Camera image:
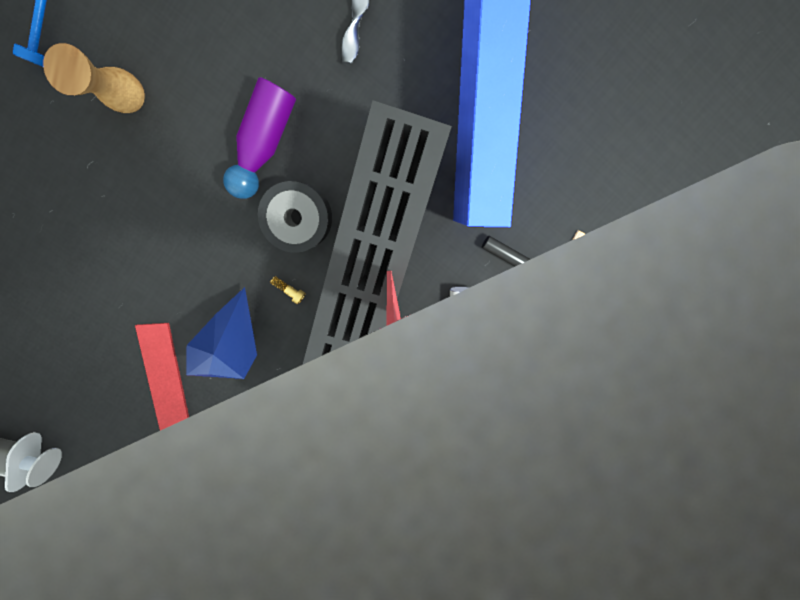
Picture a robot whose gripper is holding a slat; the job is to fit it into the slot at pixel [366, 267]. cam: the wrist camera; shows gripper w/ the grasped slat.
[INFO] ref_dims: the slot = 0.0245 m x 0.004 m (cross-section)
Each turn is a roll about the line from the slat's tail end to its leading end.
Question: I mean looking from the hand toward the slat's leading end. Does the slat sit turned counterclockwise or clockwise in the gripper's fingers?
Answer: clockwise
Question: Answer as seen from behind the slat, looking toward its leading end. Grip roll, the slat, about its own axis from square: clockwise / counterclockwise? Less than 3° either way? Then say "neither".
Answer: clockwise
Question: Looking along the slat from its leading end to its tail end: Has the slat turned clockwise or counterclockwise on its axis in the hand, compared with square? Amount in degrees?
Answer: counterclockwise, 15°
